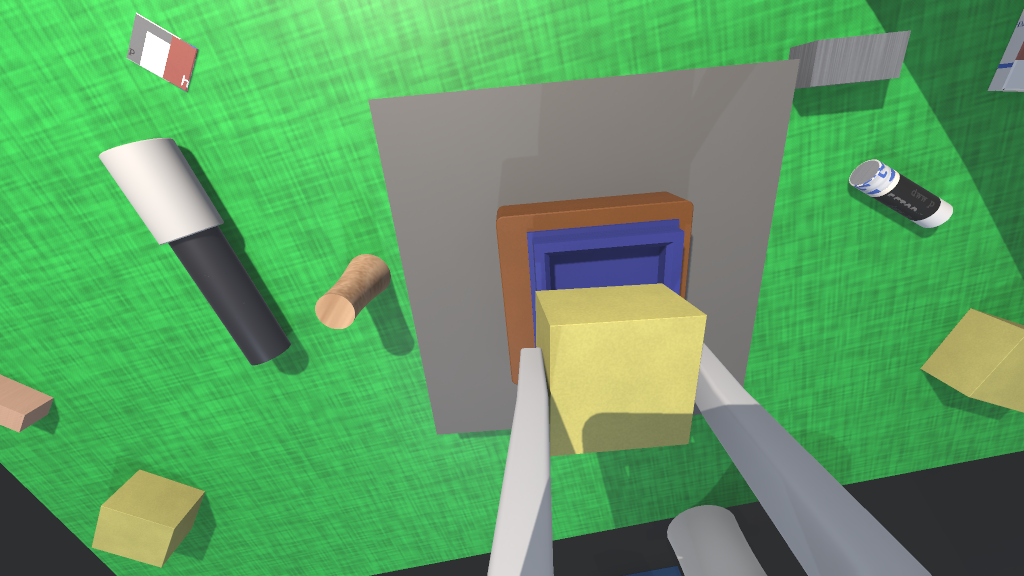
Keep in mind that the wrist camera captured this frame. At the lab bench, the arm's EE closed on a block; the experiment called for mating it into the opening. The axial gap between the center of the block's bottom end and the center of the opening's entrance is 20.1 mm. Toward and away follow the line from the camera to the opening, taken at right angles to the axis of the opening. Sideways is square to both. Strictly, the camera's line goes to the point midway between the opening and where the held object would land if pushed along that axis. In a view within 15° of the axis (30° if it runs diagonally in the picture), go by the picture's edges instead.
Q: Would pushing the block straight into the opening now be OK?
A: Not yet. Swing the block's back end 5.2 deg left, pivoting on its leading end. Roll it 3.1 deg counterclockwise, as seen from its back end. Shift the block 10 mm right and 1 mm toward the camera. Then slide it straight in.
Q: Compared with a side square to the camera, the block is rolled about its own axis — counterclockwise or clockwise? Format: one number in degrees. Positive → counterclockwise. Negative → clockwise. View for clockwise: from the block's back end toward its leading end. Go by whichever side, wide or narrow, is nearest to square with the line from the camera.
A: -30.1
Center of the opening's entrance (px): [608, 305]
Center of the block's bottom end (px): [596, 344]
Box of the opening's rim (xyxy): [549, 247, 668, 358]
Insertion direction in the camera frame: [-0.01, -0.39, 0.92]
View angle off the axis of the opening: 29.0 deg
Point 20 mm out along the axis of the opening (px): [621, 329]
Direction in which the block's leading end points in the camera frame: [-0.08, -0.33, 0.94]
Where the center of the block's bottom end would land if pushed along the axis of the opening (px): [586, 319]
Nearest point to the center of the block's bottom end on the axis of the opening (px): [621, 330]
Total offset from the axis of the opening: 10 mm
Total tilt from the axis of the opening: 5.3 deg
